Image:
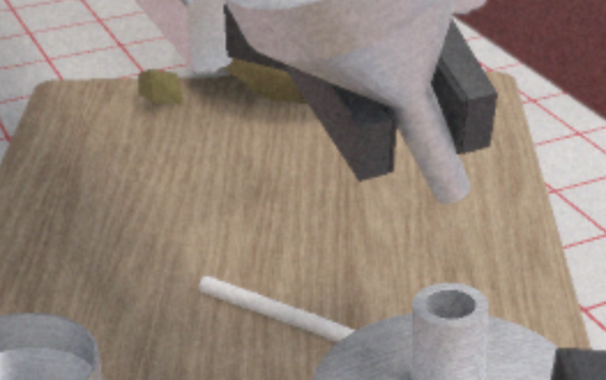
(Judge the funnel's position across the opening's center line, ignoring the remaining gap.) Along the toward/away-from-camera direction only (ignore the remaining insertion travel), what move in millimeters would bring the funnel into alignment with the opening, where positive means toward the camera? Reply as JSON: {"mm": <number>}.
{"mm": -3.7}

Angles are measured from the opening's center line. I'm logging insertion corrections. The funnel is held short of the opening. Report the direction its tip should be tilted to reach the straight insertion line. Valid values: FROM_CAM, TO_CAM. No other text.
TO_CAM

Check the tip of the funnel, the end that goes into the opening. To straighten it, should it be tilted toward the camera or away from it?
Toward the camera

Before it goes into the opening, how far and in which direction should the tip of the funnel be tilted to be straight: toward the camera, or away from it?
13° toward the camera

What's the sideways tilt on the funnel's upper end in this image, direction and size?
Left, 20°
